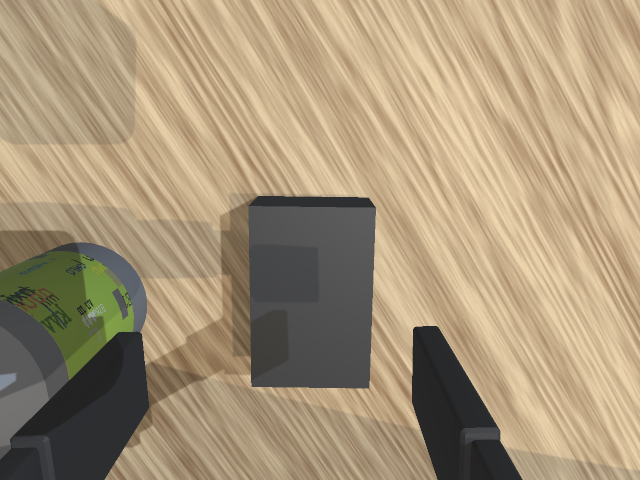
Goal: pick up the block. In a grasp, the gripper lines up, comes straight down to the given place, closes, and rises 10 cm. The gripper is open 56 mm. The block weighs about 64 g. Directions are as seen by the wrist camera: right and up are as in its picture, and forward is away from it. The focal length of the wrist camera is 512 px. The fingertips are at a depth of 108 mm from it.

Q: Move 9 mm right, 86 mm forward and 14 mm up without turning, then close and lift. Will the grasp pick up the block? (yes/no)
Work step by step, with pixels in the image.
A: Open fingertips: [247, 276] and [395, 273]
Their height above the table: 6 mm
Way in: clear.
The fingers overlap it by 21 mm from their tips.
Width at the pads: 41 mm
Once gripped, the pads press on it head-on.
Weight: about 64 g
Center of mass: [311, 288], 3 mm horizontally from the middle of where it's gripped
The pads can hold that.
Answer: yes
